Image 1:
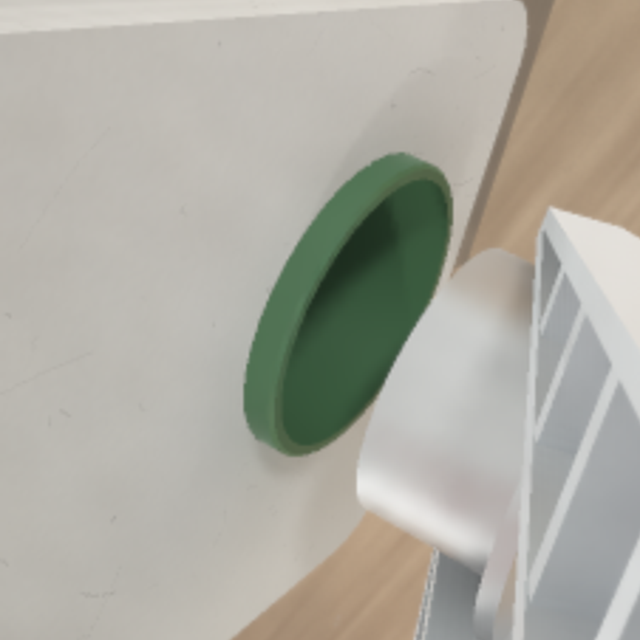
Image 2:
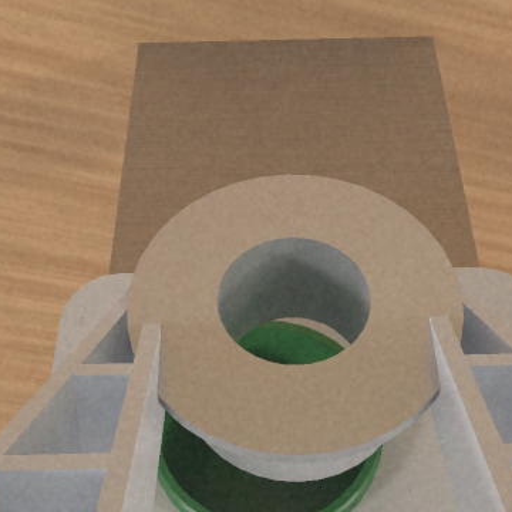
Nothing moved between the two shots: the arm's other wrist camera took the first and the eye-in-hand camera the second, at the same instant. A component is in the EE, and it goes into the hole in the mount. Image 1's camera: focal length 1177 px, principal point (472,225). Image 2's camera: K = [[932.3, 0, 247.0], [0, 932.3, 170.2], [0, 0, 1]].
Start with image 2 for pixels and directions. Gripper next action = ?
Move the component 4 mm to the left and 2 mm toward the viewer. Then slide it straight in.
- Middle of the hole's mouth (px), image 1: (371,313)
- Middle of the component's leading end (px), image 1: (439,379)
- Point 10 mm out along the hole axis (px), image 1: (456,357)
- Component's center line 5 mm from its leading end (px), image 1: (481,401)
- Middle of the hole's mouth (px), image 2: (264,418)
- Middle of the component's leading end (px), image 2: (293,375)
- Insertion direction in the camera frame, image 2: [0.03, 0.68, 0.73]
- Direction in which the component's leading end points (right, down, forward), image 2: [0.03, 0.68, 0.73]
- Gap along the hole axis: 9 mm
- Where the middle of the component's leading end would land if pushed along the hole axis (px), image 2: (293,407)
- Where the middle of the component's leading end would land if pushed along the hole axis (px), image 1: (368,342)
